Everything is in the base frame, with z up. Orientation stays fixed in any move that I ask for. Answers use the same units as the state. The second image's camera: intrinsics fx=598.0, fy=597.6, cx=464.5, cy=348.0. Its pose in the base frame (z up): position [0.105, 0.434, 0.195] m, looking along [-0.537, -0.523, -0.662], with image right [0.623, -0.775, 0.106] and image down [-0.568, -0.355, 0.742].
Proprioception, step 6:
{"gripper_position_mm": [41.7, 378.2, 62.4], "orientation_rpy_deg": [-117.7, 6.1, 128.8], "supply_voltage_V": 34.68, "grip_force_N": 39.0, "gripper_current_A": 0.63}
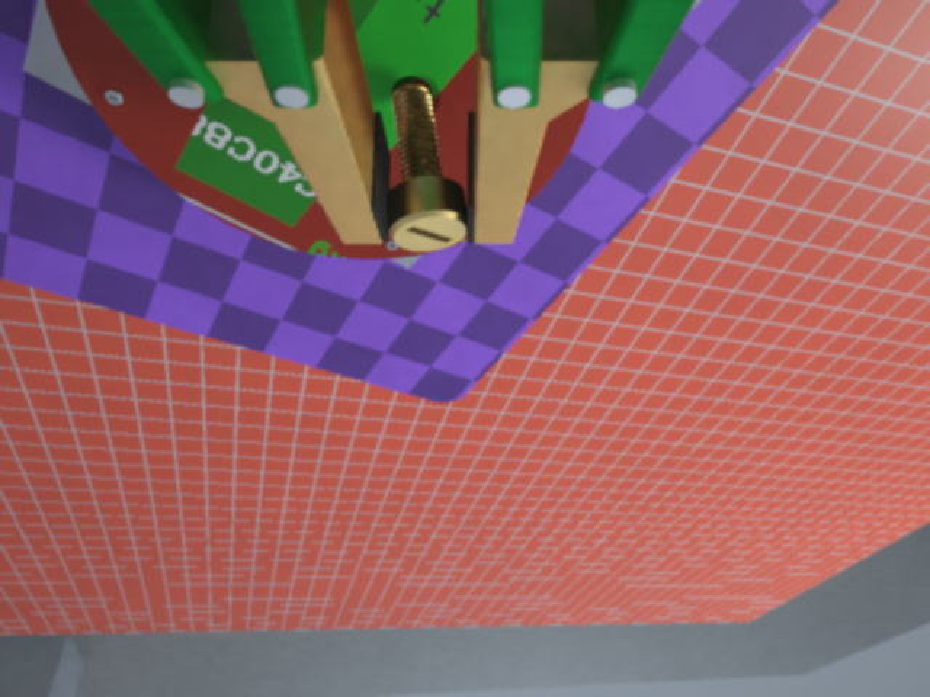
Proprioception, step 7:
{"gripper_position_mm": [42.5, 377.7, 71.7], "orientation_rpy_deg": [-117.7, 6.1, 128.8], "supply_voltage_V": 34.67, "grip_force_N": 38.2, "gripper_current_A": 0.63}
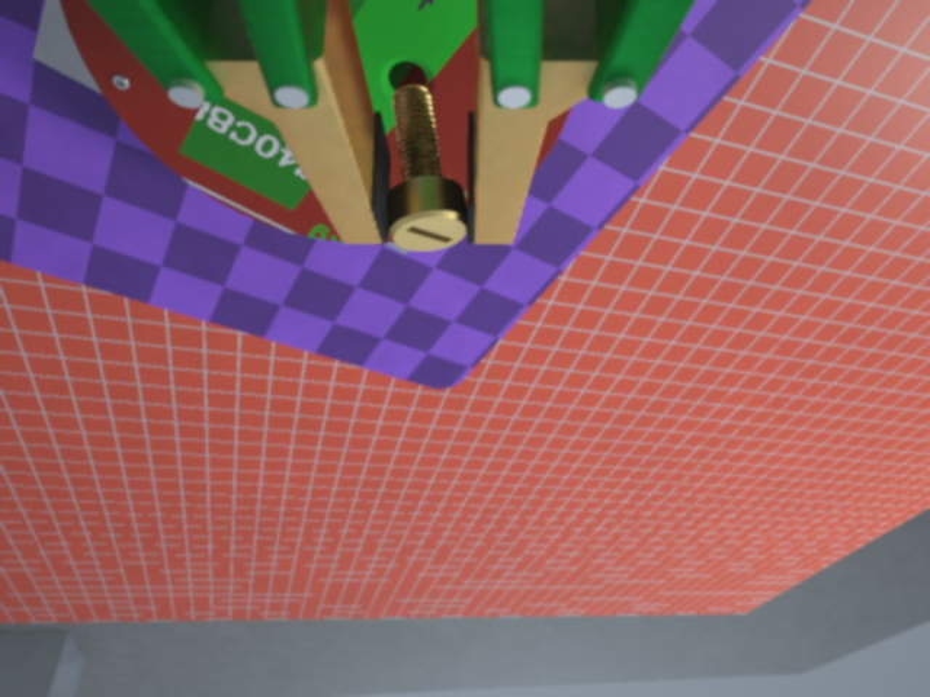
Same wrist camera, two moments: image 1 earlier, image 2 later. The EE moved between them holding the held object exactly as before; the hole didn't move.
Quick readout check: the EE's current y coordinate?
377.7 mm
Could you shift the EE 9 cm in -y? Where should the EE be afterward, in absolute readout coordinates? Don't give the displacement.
[42.5, 287.7, 71.7]
